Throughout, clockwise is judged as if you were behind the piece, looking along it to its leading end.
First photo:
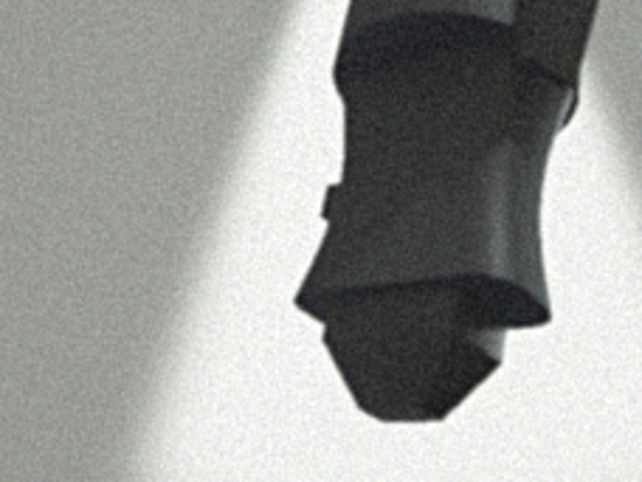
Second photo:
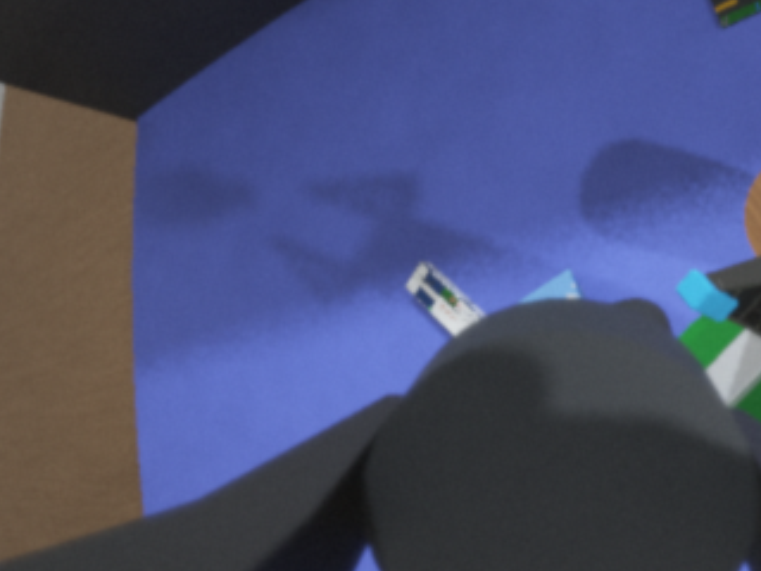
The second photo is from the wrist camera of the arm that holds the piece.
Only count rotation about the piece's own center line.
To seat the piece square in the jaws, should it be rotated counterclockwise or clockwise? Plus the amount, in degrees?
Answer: clockwise, 18°
